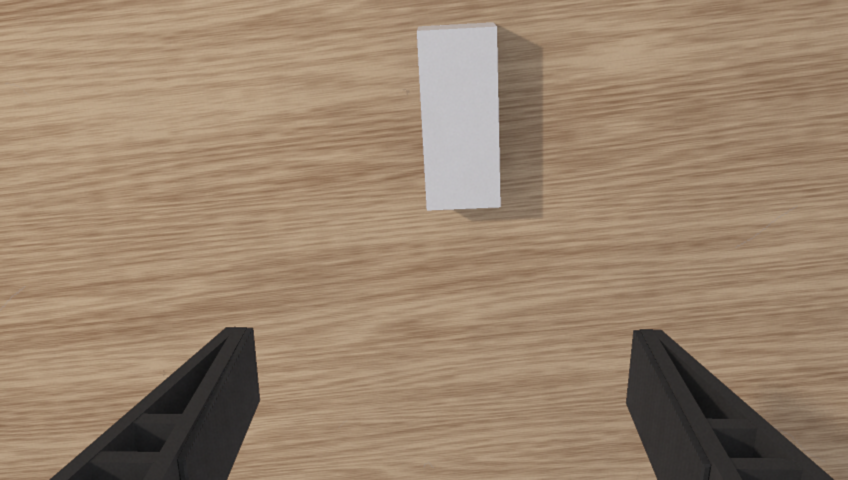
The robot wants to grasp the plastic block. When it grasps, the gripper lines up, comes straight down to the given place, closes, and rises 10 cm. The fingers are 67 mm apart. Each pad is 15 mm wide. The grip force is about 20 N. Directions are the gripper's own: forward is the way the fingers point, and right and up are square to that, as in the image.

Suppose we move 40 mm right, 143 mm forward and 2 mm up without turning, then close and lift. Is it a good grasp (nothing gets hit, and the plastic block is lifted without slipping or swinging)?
No

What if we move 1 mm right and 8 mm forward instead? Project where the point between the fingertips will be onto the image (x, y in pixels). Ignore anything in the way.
(449, 344)

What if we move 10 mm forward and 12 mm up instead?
(442, 282)
